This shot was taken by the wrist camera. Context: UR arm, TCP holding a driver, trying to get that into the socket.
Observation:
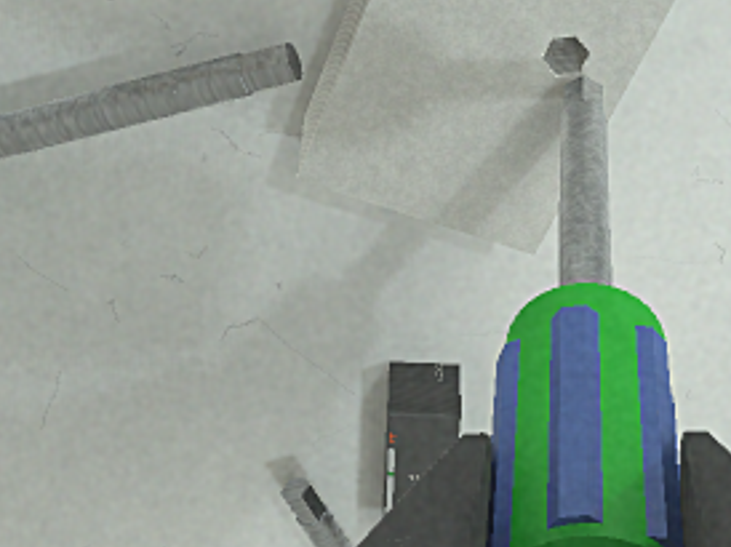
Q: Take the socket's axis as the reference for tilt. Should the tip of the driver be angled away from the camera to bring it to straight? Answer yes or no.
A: no
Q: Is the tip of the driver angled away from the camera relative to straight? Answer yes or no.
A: yes
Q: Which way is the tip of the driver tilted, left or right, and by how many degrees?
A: Right, 4 degrees
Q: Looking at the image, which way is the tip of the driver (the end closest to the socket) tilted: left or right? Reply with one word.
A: right
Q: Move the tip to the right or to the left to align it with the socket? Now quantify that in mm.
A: left, 2 mm
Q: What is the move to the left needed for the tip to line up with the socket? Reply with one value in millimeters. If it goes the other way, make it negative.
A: 2
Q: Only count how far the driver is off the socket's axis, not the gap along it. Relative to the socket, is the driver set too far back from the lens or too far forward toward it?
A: Too far back from the lens, 4 mm.
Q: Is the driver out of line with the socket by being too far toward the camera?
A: No
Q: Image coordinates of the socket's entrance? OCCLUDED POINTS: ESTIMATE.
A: (566, 56)
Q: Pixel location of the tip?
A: (583, 94)
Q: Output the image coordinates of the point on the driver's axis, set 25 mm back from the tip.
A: (584, 162)
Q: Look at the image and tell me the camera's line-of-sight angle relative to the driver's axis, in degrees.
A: 27 degrees
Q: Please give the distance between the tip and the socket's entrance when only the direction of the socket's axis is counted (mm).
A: 6 mm
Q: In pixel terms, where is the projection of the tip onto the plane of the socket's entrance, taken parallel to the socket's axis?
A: (580, 76)
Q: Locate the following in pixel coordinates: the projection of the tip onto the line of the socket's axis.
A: (568, 74)
